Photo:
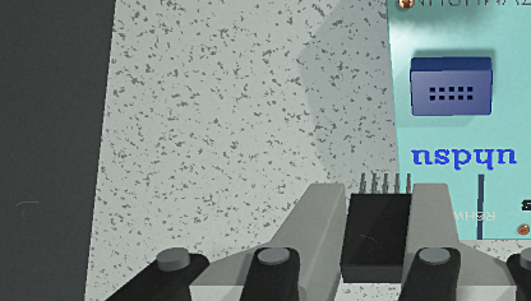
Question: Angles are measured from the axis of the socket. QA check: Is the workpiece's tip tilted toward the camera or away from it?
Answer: The tip is tilted 7.7° toward the camera.
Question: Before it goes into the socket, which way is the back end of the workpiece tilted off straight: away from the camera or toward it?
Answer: The back end is tilted 7.7° away from the camera.
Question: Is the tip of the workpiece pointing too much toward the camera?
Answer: Yes
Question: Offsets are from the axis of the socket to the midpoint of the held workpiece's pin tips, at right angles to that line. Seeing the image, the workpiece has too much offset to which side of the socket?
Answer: The left
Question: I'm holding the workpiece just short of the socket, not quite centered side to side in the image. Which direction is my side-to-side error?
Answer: Leftward.
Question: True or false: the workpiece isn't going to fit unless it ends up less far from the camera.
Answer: True
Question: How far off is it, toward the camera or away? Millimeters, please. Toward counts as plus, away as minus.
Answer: -2.0 mm
